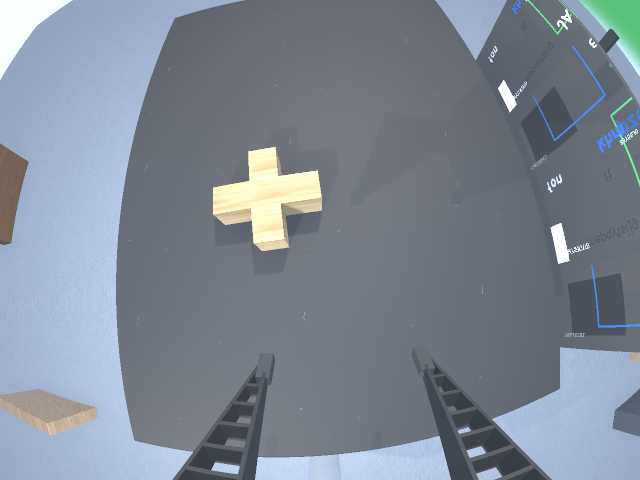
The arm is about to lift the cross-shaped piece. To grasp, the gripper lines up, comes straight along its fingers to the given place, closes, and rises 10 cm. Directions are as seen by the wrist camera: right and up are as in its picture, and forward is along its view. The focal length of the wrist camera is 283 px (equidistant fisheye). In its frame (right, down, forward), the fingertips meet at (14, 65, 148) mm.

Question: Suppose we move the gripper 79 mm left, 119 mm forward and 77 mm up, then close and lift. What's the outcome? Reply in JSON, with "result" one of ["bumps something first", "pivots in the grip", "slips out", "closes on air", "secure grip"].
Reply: {"result": "secure grip"}
